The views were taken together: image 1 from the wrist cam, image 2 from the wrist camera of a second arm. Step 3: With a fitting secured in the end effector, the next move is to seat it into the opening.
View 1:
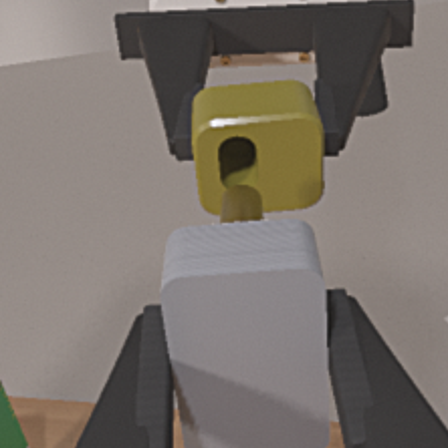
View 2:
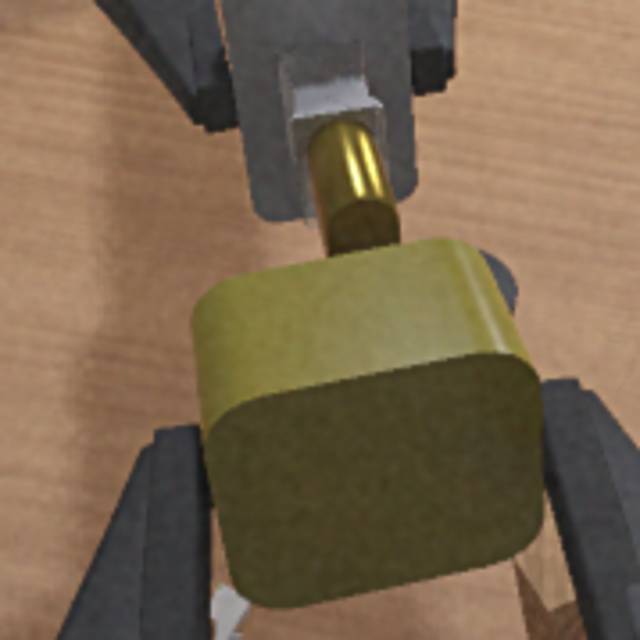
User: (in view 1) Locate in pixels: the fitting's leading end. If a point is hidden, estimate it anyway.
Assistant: (242, 213)
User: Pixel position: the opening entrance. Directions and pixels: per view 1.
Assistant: (238, 164)
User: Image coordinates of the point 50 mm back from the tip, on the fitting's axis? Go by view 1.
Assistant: (249, 352)
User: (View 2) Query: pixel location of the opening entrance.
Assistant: (393, 334)
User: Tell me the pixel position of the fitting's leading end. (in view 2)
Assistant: (365, 250)
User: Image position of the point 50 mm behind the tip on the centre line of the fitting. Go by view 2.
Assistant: (317, 69)
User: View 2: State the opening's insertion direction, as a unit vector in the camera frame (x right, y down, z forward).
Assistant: [0.17, 0.47, -0.86]
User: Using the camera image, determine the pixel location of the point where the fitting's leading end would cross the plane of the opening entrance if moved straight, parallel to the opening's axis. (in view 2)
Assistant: (396, 344)
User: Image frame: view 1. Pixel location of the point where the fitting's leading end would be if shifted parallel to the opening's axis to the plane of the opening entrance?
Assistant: (237, 170)
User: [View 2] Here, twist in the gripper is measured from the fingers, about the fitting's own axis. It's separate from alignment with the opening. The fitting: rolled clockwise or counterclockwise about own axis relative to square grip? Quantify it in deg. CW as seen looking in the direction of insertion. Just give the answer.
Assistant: 0°
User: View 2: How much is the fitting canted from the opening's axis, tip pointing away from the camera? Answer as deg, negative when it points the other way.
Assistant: 3
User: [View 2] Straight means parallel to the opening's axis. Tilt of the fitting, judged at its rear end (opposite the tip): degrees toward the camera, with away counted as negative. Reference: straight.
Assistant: 3°
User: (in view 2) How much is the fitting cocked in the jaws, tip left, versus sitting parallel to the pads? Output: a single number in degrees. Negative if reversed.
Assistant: 2
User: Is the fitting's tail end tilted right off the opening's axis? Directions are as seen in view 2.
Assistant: Yes
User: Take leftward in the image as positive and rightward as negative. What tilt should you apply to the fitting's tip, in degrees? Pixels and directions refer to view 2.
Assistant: -2°
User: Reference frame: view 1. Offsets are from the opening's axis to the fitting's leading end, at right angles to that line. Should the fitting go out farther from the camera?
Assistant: No
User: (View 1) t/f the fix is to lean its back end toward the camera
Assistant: false
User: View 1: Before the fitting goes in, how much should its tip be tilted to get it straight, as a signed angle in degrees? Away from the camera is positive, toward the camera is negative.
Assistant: -3°
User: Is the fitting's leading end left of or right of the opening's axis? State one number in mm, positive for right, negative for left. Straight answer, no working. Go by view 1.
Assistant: -0.3
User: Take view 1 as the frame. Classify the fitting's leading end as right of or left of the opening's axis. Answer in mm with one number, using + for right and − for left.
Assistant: -0.3
